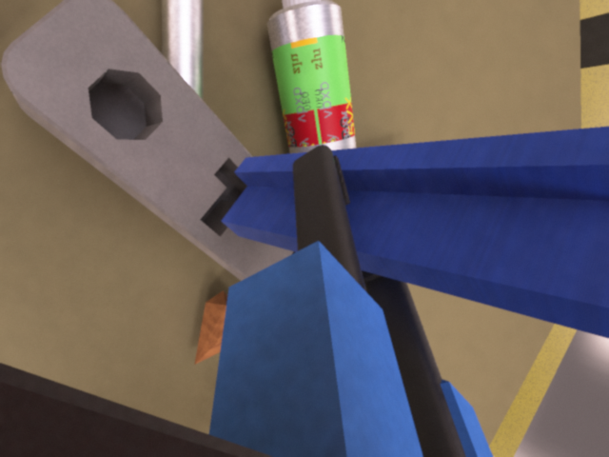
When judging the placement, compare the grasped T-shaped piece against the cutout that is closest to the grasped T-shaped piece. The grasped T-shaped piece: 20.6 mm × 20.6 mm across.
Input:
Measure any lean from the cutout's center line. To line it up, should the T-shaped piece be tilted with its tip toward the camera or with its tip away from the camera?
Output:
Tilt it 2° with its tip away from the camera.
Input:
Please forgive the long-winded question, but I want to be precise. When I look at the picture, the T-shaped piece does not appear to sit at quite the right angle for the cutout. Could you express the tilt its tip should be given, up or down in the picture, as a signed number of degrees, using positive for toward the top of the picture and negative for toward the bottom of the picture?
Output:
+4°
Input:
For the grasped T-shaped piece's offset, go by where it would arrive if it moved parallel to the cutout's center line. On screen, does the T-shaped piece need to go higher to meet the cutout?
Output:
No
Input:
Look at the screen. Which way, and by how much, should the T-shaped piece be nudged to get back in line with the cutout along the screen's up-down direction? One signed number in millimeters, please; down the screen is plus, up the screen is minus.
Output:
+1.5 mm
